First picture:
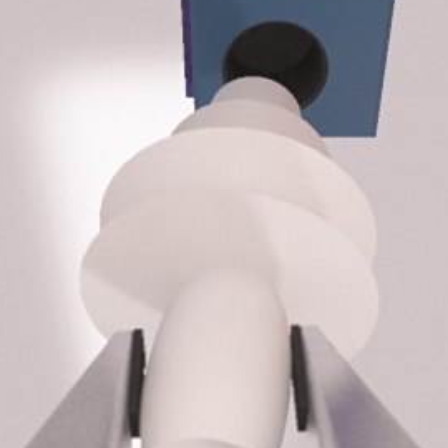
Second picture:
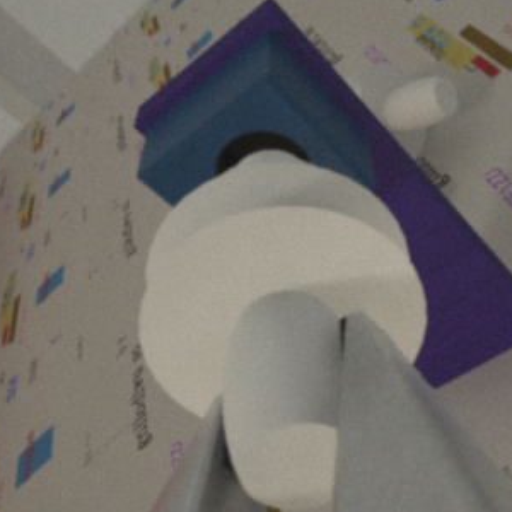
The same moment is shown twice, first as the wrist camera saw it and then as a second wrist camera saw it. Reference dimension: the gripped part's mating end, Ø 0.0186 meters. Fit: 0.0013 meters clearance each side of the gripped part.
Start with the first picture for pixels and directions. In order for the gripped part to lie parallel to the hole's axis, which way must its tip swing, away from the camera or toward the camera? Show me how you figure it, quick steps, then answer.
If it were straight, the gripped part would be seen about 32° from end-on
It's seen about 35° from end-on
Its tail end leans 35 - 32 = 3° away from the camera, so its tip points toward the camera
So: away

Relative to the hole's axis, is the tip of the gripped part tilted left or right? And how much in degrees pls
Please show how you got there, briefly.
Tip at (255, 114)
50 mm back along its center line: (230, 293)
If it were straight, that would be at (271, 282)
The difference has a component of 42.1 px left
At about 6.23 px/mm, that's 42.1 / 6.23 = 6.8 mm
Its tail end leans asin(6.8 / 50) = 8° that way, so its tip points right
So: right, 8 deg

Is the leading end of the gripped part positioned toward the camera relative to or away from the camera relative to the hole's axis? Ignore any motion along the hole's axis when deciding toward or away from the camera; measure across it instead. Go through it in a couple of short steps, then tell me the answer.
The first picture: tip at (255, 114), hole at (275, 71)
The second picture: tip at (271, 187), hole at (264, 173)
Let g be the gap along the axis, d the offset away from the first picture's camera, and s the offset to the right in the first picture
s ≈ -5.1 mm
In the first picture it looks 8.0 mm out along the axis: 0.49 g + 0.87 d + 0.03 s = 8.0
In the second picture it looks 2.9 mm out along the axis: 0.55 g - 0.52 d + 0.65 s = 2.9
Solving: g = 13.2 mm, d = 2.0 mm
So: away

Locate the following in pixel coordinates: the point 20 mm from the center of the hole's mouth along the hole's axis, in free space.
(282, 121)

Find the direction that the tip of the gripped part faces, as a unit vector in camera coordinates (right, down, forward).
[0.04, -0.72, 0.69]

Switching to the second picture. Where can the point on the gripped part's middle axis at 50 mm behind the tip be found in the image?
(286, 323)

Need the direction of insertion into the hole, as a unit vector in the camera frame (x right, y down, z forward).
[-0.09, -0.69, 0.72]

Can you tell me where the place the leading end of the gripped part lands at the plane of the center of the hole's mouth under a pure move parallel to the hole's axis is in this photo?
(271, 154)

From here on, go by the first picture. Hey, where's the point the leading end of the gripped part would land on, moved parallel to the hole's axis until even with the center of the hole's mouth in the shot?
(252, 81)
